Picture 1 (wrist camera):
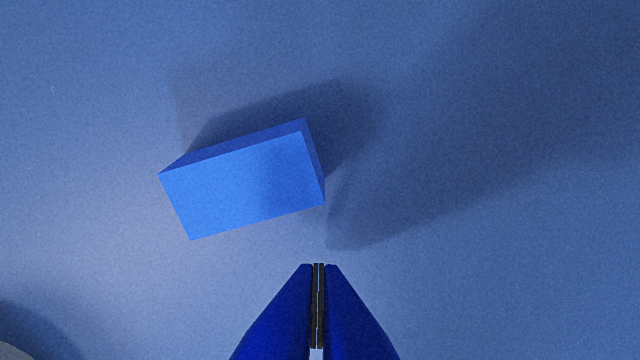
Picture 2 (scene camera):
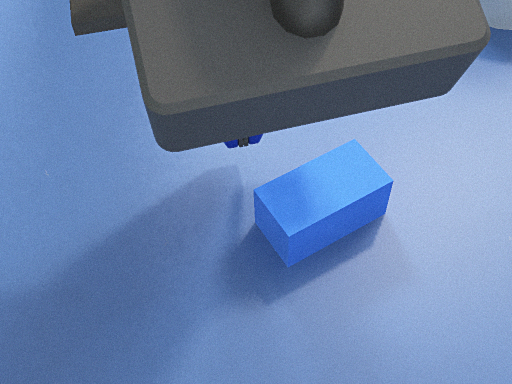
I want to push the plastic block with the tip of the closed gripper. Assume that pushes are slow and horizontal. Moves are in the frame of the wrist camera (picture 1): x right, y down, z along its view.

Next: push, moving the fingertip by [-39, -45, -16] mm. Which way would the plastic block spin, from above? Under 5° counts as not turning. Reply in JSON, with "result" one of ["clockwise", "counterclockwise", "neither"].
{"result": "clockwise"}

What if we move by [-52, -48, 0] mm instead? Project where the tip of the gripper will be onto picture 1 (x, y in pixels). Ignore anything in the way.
[189, 160]

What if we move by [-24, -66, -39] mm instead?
[236, 94]

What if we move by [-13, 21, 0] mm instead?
[285, 330]

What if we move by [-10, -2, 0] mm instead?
[294, 274]
